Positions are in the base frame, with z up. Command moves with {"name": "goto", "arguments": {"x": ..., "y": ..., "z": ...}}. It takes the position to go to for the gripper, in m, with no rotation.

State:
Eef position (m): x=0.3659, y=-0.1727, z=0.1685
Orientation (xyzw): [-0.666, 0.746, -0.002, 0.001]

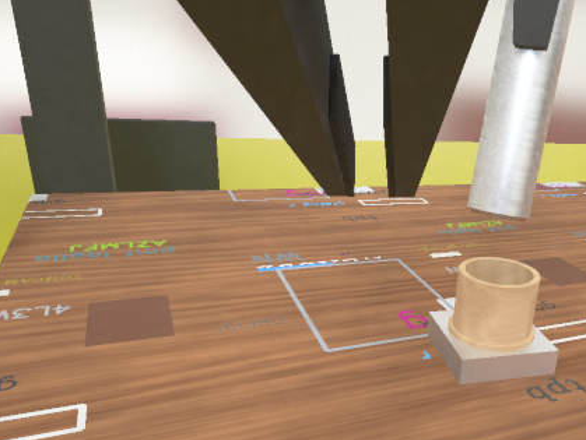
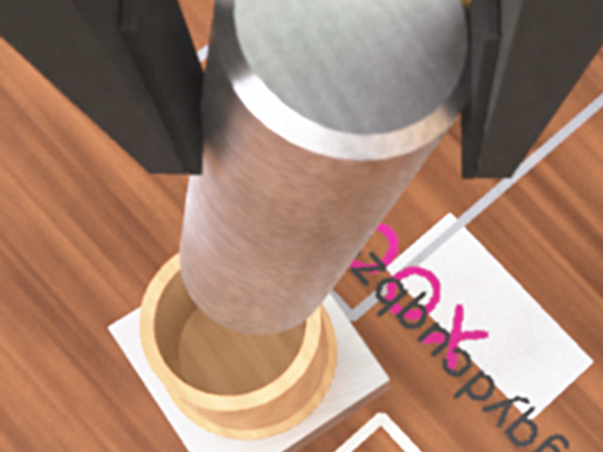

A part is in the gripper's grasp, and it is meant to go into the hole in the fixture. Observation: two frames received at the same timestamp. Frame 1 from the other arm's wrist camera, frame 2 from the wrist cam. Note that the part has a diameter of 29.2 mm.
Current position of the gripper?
x=0.3659, y=-0.1727, z=0.1685
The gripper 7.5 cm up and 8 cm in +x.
{"name": "goto", "arguments": {"x": 0.4459, "y": -0.1727, "z": 0.2435}}
